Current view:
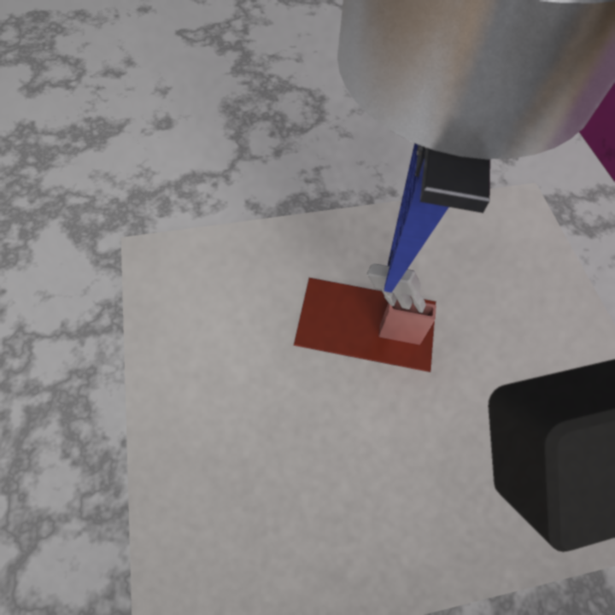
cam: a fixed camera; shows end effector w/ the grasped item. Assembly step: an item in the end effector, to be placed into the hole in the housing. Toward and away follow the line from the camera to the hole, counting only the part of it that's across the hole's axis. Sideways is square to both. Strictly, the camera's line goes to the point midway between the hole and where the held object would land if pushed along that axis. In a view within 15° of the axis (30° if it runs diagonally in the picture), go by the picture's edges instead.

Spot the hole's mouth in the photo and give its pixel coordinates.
[412, 308]

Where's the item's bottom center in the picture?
[407, 305]

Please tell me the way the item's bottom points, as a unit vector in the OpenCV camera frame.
[0.43, 0.51, 0.74]

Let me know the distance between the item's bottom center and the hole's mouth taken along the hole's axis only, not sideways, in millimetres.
5.4

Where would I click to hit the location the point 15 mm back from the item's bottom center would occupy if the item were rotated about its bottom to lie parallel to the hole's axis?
[413, 292]

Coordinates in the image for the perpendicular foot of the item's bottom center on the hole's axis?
[414, 303]

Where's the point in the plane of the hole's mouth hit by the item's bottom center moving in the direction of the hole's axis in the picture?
[405, 309]

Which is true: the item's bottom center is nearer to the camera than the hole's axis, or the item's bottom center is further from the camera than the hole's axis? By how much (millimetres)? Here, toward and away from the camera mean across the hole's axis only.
2.9 mm nearer

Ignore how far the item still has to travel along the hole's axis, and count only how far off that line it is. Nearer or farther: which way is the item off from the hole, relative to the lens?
Nearer

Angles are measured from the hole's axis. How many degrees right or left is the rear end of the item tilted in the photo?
28° left.

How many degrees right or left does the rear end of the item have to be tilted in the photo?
28° right.

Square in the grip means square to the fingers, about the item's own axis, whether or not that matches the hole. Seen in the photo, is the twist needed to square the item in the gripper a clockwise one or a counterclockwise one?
It's a counterclockwise twist.

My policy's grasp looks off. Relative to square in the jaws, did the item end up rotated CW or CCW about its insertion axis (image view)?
CW

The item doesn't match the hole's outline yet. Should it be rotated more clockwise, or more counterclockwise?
It should be rotated more counterclockwise.

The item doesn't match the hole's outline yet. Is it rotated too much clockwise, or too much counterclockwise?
It's rotated too much clockwise.
